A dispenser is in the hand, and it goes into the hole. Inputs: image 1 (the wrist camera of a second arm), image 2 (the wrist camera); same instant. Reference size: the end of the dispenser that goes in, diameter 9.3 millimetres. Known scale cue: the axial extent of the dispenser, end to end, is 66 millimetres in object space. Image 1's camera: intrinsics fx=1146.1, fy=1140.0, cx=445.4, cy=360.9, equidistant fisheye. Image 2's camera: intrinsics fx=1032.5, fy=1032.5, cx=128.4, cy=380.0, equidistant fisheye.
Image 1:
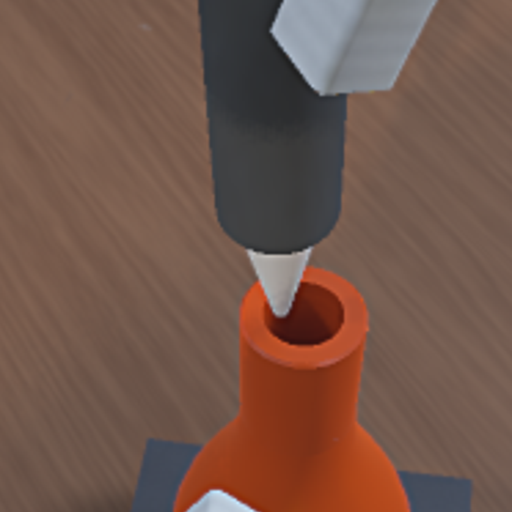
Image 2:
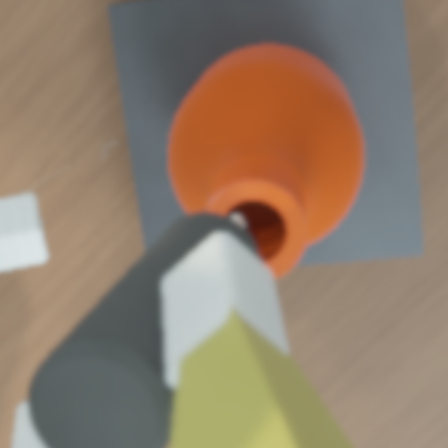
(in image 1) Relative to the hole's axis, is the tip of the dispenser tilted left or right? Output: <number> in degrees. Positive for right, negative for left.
+2

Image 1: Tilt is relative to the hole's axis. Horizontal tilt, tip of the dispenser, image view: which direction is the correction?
Left

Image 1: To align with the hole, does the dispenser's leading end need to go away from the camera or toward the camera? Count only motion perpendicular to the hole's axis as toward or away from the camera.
Away

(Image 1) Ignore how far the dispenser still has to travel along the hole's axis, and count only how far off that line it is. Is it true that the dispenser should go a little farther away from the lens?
Yes

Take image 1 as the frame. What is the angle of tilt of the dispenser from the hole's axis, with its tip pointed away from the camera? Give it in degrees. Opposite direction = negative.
+6

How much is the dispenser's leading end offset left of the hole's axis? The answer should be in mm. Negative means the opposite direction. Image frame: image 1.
+2.7

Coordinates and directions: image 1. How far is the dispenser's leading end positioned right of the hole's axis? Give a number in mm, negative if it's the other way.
-2.7
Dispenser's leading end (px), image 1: [280, 309]
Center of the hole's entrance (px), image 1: [303, 313]
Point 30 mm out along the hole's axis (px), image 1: [316, 125]
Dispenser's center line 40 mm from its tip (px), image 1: [276, 65]
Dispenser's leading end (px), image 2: [236, 221]
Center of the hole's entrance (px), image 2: [254, 231]
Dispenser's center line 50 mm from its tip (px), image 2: [144, 349]
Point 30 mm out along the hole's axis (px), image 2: [242, 300]
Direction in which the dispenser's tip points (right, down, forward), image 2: [0.27, -0.38, 0.88]
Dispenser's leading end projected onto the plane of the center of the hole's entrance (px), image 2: [237, 216]
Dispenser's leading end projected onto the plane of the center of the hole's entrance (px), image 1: [280, 324]
